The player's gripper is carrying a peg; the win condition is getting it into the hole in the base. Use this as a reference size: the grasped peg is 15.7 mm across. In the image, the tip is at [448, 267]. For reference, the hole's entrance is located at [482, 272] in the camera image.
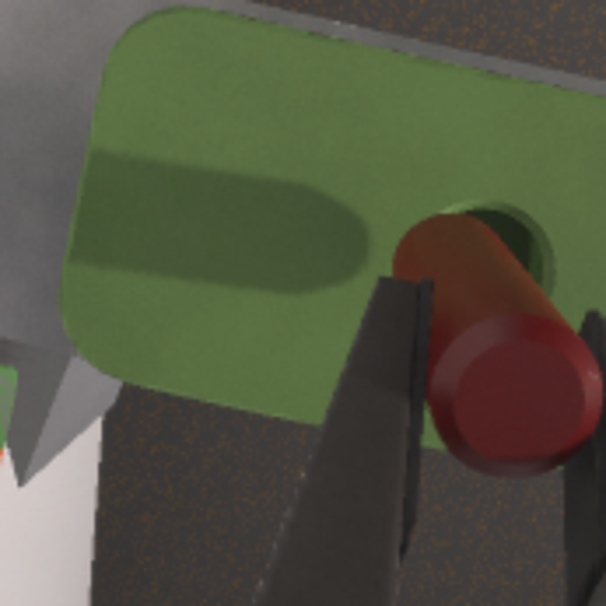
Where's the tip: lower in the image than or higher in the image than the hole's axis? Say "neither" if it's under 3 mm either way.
neither

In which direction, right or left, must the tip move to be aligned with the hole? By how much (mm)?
Right, 5.3 mm

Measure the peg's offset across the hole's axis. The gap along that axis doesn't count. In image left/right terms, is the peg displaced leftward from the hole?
Yes

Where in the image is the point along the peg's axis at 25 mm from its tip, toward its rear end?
[467, 303]

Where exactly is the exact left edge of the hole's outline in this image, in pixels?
[419, 273]

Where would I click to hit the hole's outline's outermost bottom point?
[482, 333]

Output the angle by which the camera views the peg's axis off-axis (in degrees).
11 degrees

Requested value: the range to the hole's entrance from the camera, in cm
20.6 cm

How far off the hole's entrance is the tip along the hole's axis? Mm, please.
Hard to tell when looking along the axis: probably 0 to 14 mm. A look from the side would help.

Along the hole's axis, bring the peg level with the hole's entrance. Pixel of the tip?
[444, 259]

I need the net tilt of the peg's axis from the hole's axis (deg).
0 degrees
